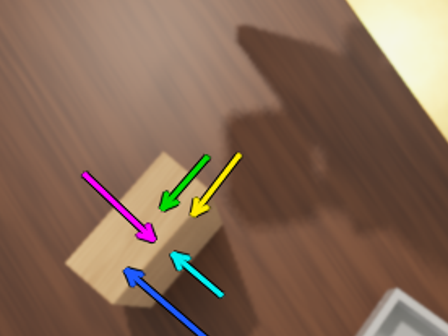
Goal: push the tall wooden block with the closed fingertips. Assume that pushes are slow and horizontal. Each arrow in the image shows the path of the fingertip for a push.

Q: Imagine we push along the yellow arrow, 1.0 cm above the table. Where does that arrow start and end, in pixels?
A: From (238, 155) to (193, 213)

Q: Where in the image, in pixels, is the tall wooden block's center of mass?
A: (156, 240)

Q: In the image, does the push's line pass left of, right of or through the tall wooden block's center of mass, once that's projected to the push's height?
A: Through it

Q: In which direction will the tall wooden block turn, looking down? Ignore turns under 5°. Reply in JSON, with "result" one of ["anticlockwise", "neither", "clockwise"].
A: {"result": "neither"}
